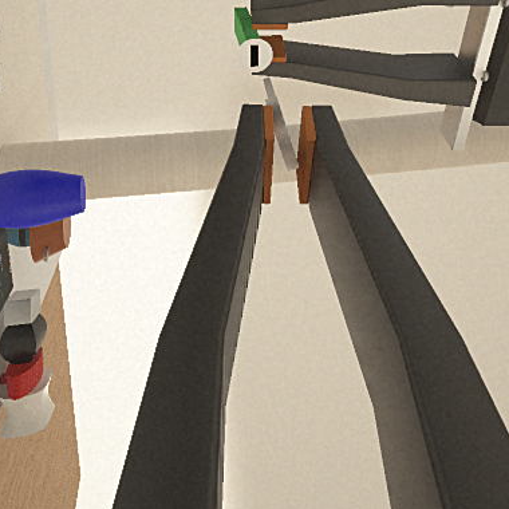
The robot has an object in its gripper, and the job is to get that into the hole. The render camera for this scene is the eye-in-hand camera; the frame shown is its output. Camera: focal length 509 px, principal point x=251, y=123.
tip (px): x=268, y=85
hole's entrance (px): x=254, y=55
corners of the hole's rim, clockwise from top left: x=250, y=45, x=258, y=44, x=258, y=66, x=250, y=66
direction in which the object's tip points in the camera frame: [-0.09, -0.48, 0.87]
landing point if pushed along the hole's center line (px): x=256, y=52
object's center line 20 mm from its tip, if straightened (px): x=280, y=115
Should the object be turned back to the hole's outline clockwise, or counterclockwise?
clockwise
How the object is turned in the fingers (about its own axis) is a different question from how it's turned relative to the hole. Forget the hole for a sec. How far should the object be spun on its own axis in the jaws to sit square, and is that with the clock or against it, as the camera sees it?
19 degrees with the clock
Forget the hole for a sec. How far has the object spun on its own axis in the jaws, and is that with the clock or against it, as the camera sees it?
19 degrees against the clock
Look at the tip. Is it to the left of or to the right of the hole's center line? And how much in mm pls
1.0 mm right
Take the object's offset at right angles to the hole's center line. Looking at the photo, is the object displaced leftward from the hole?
No
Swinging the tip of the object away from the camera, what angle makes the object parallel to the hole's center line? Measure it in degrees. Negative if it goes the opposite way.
-5
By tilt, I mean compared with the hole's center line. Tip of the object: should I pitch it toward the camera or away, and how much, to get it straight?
Toward, 5°
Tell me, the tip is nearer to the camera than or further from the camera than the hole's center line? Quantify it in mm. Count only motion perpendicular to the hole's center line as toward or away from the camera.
1.0 mm nearer
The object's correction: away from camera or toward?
Away from the camera.
